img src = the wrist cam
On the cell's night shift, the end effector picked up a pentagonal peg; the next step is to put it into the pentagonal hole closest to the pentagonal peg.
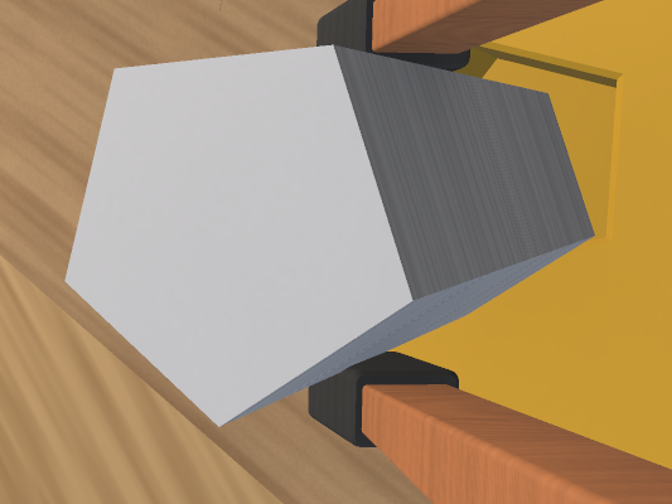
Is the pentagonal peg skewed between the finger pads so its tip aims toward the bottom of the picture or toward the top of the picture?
Up

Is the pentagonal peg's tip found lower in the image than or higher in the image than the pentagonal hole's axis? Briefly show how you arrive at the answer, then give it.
Tip at [468, 196], pentagonal hole at [495, 159]
Gap along the axis ≈ 8.4 mm
Pushed straight in, it lands at [482, 197]
Its miss has a component of 37.6 px toward the bottom of the picture
Scale that way ≈ 6.09 px/mm
Offset = 37.6 / 6.09 = 6.2 mm
Answer: Lower

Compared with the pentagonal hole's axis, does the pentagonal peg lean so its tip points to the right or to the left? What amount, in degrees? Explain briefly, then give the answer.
Tip at [468, 196]
50 mm back along its center line: [347, 211]
If it were straight, that would be at [352, 193]
The difference has a component of 4.0 px to the left
At about 8.22 px/mm, that's 4.0 / 8.22 = 0.5 mm
Its back end leans asin(0.5 / 50) = 1° that way, so its tip points to the right
Answer: 1° right

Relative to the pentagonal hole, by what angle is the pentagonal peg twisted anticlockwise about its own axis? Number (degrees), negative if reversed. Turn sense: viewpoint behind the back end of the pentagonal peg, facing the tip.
+19

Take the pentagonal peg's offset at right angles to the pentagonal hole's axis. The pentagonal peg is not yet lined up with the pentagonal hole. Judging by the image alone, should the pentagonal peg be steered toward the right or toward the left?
Toward the right

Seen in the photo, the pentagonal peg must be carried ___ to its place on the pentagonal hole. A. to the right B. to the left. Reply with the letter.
A

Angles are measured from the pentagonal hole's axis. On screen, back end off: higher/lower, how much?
Lower, 2°

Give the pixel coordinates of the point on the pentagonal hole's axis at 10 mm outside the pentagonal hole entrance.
[479, 157]

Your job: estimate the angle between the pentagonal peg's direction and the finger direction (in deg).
41

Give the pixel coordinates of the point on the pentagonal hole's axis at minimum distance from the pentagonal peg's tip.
[482, 157]

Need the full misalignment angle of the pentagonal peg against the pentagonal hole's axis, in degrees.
2
